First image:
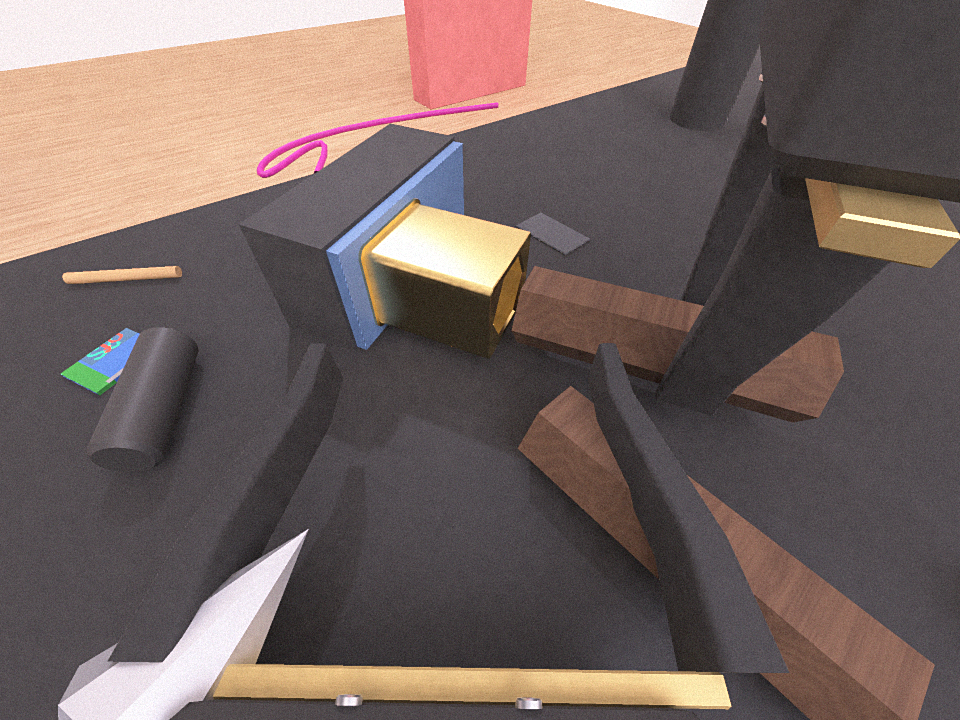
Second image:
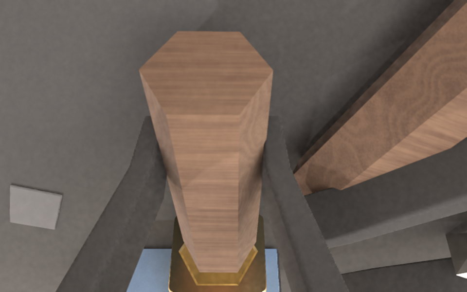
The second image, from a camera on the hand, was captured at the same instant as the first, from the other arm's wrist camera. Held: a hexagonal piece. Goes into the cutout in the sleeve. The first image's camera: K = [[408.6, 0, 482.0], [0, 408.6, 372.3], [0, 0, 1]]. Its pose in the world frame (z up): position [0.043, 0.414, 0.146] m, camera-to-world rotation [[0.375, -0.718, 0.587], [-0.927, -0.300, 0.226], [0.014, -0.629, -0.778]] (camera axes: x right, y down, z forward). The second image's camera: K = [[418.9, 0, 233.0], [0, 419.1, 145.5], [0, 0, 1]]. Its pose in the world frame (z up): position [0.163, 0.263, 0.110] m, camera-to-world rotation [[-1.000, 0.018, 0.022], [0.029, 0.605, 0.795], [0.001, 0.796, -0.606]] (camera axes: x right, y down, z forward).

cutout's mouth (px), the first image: [509, 296]
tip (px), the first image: [525, 305]
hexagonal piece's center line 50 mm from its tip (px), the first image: [643, 336]
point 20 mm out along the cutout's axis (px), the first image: [553, 309]
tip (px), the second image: [219, 241]
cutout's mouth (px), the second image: [218, 251]
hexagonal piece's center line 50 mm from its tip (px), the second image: [215, 188]
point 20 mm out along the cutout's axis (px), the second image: [216, 232]
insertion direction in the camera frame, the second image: [0.00, 0.61, 0.80]
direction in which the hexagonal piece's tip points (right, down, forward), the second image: [0.00, 0.58, 0.82]
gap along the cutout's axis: 8 mm
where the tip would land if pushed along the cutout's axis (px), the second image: [220, 248]
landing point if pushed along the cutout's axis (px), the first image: [509, 300]
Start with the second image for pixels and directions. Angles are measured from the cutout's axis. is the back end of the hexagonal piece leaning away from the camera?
no
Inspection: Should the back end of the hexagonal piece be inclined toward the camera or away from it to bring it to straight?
The back end should be inclined 2° away from the camera.
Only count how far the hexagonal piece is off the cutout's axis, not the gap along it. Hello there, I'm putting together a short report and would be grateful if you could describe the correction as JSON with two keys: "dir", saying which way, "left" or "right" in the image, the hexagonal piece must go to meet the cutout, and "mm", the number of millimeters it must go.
{"dir": "left", "mm": 1}
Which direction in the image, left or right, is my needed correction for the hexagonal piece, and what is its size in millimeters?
Left, 1 mm
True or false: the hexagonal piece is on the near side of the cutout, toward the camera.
False
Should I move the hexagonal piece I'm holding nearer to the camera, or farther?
I should move it nearer.
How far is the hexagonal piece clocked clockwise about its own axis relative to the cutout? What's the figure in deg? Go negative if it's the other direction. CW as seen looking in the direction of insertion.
1
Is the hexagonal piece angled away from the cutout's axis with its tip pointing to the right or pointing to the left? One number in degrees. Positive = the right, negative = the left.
0
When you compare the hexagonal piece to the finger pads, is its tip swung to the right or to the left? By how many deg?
left, 1 degree
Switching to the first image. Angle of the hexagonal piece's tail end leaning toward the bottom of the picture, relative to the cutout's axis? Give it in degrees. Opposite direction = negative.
-2
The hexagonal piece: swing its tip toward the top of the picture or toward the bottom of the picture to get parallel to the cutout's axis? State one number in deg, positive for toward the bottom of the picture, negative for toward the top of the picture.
-2
